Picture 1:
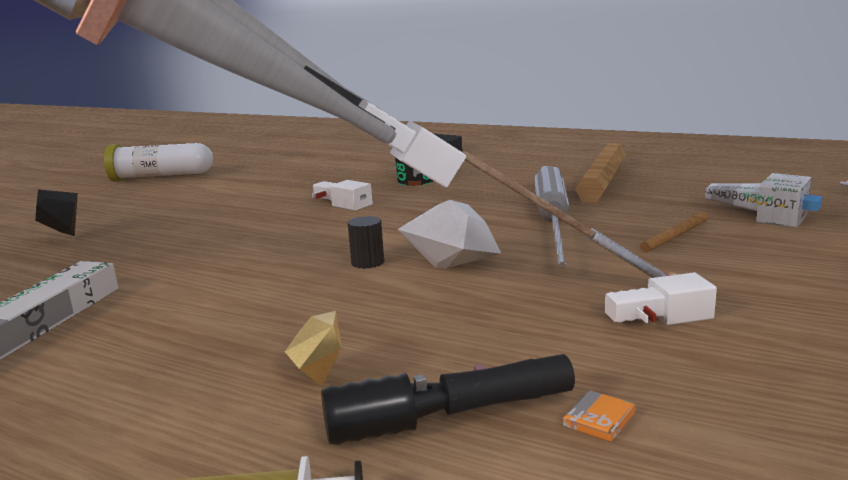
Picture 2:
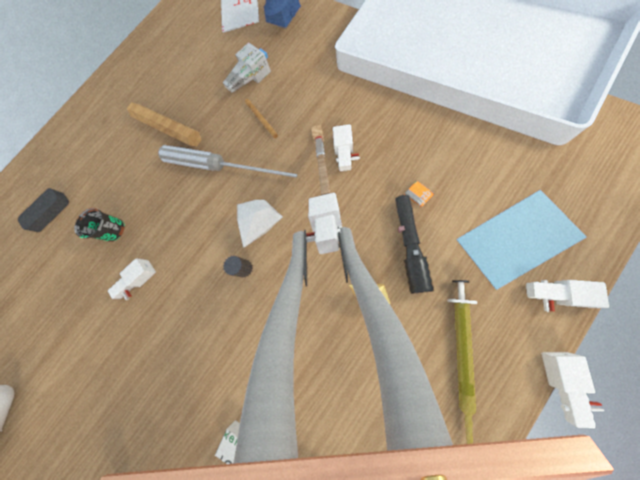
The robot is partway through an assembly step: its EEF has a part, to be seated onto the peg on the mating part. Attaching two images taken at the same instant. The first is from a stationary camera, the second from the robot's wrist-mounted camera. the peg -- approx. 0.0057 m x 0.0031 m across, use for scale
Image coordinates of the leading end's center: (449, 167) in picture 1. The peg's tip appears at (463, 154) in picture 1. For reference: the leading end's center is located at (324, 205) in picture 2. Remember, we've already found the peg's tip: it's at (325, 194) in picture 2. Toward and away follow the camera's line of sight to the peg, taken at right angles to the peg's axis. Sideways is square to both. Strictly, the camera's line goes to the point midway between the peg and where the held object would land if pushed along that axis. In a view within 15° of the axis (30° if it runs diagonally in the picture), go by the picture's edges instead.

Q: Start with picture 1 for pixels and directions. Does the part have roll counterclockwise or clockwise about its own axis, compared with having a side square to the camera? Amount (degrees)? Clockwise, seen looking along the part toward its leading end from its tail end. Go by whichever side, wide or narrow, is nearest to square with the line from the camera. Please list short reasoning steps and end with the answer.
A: Across its leading end, its midline runs from (439, 183) to (459, 151)
Square to the camera, that would run from (439, 183) to (459, 151)
So it's rolled about 0°
Final answer: 0 degrees
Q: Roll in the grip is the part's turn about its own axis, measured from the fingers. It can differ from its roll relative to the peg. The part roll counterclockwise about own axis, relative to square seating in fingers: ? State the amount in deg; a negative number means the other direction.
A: +9
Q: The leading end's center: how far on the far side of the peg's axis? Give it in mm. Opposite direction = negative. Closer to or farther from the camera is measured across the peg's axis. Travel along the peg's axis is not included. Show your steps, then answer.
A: Picture 1: leading end at (449, 167), peg at (463, 154)
Picture 2: leading end at (324, 205), peg at (325, 194)
Let g be the gap along the axis, d the offset away from picture 1's camera, and s the offset downward in picture 1
s ≈ 6.9 mm
In picture 1 it looks 1.9 mm out along the axis: 0.91 g + 0.41 d - 0.01 s = 1.9
In picture 2 it looks -1.8 mm across the axis (right is positive): -1.0 d + 0.09 s = -1.8
Solving: g = 1.1 mm, d = 2.4 mm
Final answer: +2.4
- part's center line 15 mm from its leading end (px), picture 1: (417, 147)
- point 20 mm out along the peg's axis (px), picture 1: (420, 128)
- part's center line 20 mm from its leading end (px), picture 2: (325, 222)
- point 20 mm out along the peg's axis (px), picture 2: (327, 211)
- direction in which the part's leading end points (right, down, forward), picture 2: [-0.03, -0.62, 0.78]
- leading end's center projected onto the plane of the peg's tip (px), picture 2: (324, 204)
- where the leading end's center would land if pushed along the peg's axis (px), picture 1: (451, 168)
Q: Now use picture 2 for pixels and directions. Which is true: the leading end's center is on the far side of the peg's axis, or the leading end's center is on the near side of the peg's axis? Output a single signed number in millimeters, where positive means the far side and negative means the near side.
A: +7.1
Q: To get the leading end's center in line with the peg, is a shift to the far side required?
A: no
